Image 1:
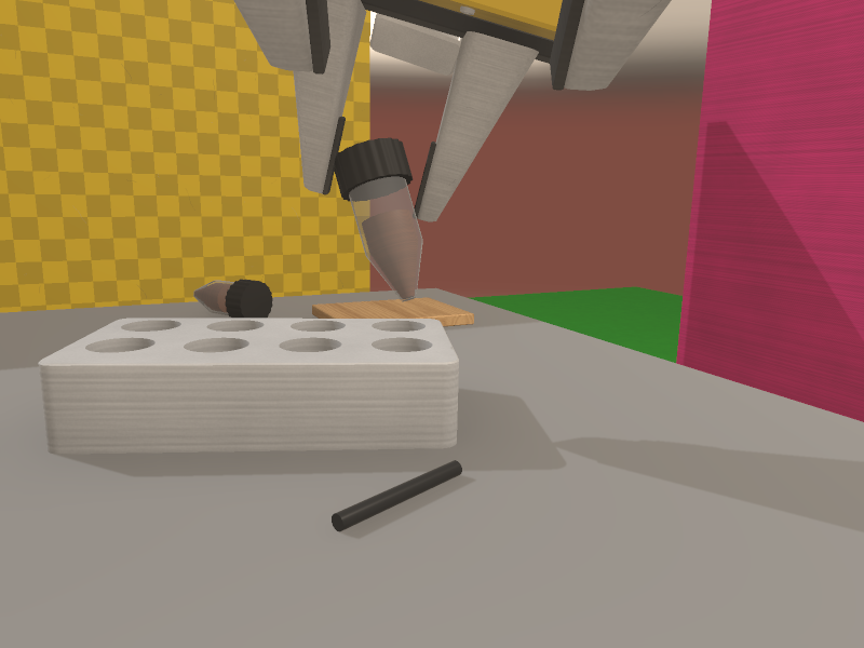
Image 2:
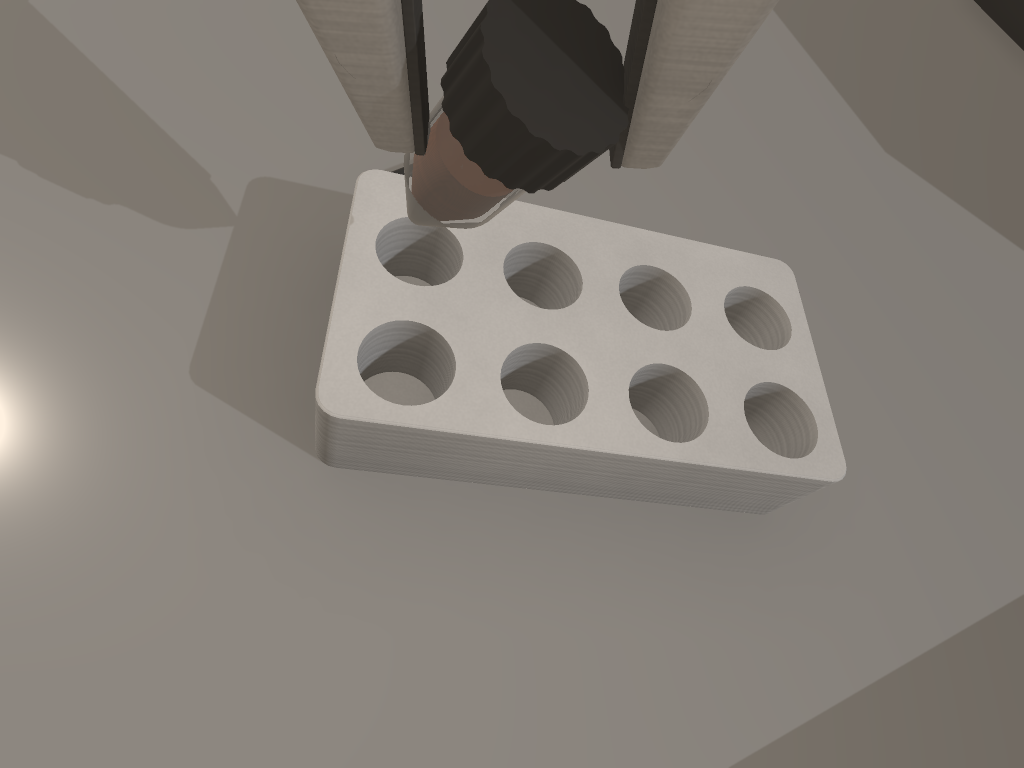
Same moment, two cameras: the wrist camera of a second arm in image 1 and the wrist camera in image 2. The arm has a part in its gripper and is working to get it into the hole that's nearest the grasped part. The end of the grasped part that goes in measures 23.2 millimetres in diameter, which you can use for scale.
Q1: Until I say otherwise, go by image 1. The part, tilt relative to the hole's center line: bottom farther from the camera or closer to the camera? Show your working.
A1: If it were straight, the part would be seen about 80° from end-on
It's seen about 96° from end-on
Its rear end leans 96 - 80 = 16° farther from the camera, so its bottom points closer to the camera
Answer: closer
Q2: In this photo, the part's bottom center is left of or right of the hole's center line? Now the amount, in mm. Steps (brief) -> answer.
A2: Bottom at [408, 299], hole at [402, 344]
Gap along the axis ≈ 17.1 mm
Pushed straight in, it lands at [408, 342]
Its miss has a component of 6.3 px right
Scale that way ≈ 2.55 px/mm
Offset = 6.3 / 2.55 = 2.5 mm
Answer: 2.5 mm right
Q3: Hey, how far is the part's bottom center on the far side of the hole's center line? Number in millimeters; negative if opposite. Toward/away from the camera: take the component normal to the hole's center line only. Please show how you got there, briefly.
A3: Image 1: bottom at [408, 299], hole at [402, 344]
Image 2: bottom at [418, 214], hole at [420, 250]
Let g be the gap along the axis, d the offset away from image 1's camera, and s the offset to the right in image 1
s ≈ 2.5 mm
In image 1 it looks 17.5 mm out along the axis: 0.97 g + 0.23 d = 17.5
In image 2 it looks 8.3 mm out along the axis: 0.66 g - 0.75 d - 0.03 s = 8.3
Solving: g = 17.1 mm, d = 3.9 mm
Answer: 3.9
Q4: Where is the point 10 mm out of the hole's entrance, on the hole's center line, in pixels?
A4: [402, 319]
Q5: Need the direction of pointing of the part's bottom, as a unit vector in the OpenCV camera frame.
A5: [0.27, 0.96, -0.06]
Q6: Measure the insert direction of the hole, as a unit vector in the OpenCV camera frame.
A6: [-0.02, 0.98, 0.20]
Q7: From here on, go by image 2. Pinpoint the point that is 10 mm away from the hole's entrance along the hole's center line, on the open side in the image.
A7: [426, 224]
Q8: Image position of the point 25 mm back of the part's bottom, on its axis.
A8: [463, 167]
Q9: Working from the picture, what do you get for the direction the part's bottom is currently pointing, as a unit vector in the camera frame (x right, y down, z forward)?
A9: [-0.51, 0.15, 0.85]
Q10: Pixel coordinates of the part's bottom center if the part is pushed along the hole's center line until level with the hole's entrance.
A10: [409, 259]
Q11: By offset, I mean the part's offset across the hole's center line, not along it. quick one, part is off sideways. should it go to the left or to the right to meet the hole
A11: to the right
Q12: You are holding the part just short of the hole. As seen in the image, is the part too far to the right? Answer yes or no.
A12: No
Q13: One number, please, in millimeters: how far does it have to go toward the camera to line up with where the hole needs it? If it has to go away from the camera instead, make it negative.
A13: -3.9 mm
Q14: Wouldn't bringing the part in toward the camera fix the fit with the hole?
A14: No
